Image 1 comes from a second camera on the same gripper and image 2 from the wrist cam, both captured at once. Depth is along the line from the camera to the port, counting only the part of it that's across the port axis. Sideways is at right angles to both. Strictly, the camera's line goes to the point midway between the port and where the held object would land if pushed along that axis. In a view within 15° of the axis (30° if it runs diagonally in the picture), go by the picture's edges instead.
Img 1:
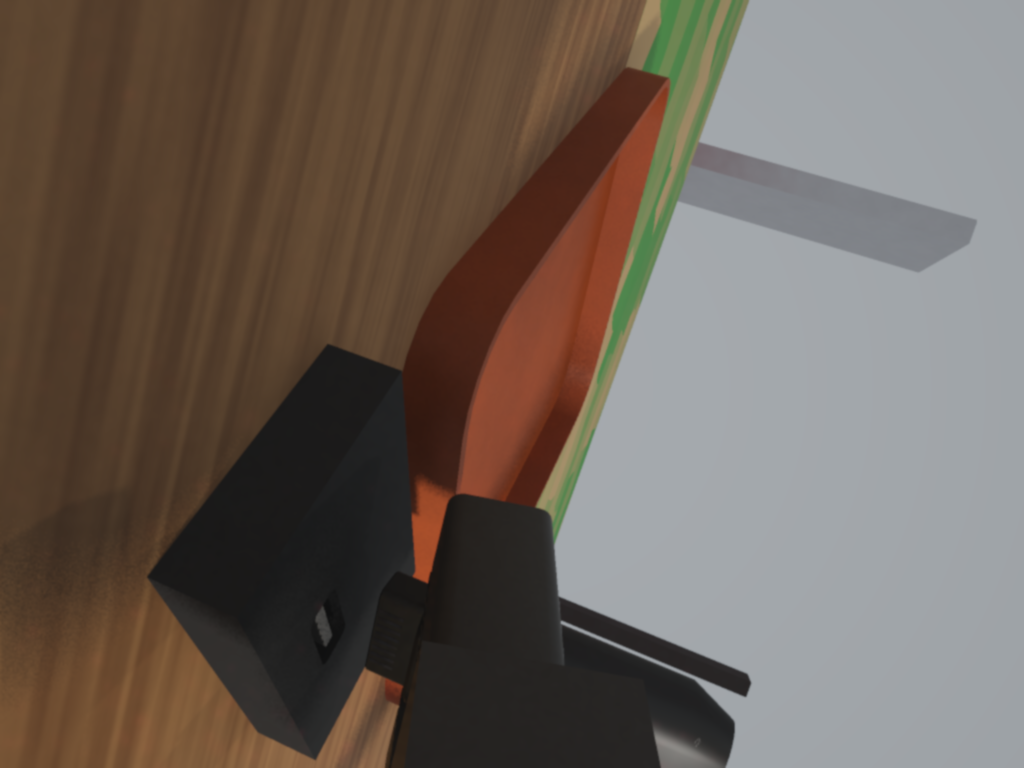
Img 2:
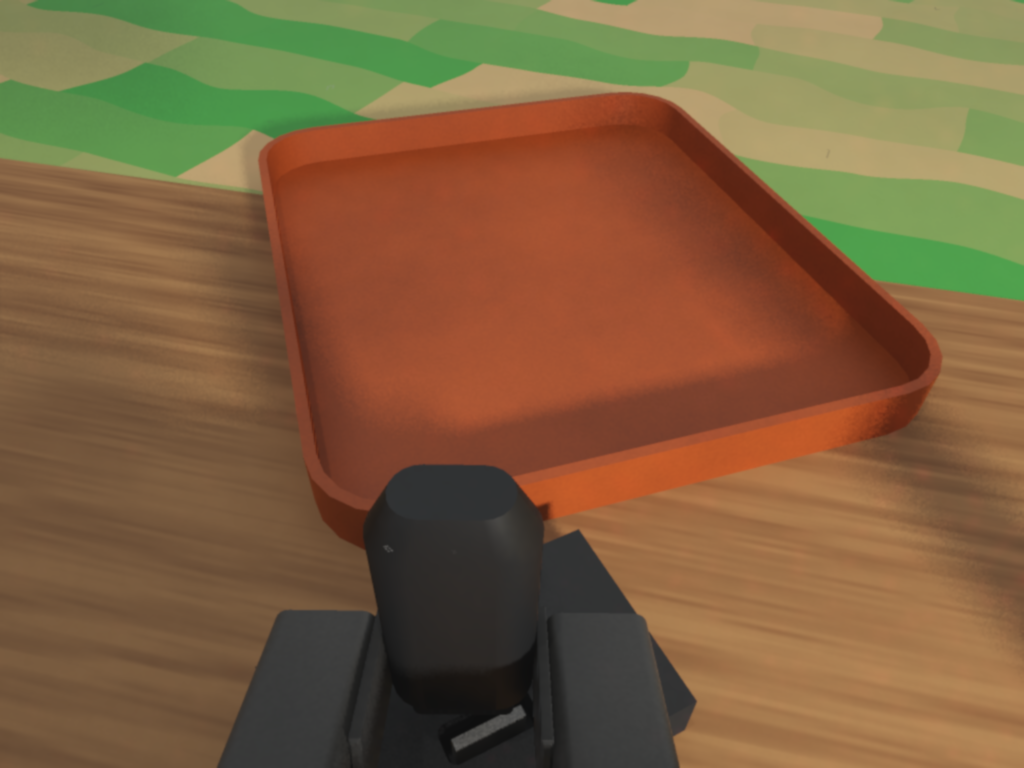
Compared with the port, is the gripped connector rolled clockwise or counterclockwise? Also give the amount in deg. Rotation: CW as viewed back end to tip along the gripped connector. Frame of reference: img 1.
clockwise, 27°
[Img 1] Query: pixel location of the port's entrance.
[329, 627]
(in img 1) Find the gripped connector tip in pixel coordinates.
[381, 619]
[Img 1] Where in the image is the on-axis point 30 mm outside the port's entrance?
[530, 717]
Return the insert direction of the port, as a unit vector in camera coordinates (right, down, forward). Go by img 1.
[-0.92, -0.33, 0.19]
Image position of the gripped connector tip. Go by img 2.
[464, 694]
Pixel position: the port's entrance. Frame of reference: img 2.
[489, 725]
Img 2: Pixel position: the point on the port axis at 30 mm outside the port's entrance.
[488, 623]
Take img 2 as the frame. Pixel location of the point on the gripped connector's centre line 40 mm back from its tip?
[454, 531]
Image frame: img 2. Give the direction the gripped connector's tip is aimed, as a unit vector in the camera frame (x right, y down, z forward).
[-0.02, 0.72, 0.69]
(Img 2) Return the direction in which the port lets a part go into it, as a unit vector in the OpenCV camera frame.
[-0.02, 0.72, 0.69]
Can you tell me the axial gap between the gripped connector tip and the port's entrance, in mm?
6.6 mm
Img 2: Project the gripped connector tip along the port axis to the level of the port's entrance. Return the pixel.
[465, 714]
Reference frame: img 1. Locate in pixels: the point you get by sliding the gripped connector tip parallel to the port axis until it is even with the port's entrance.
[338, 601]
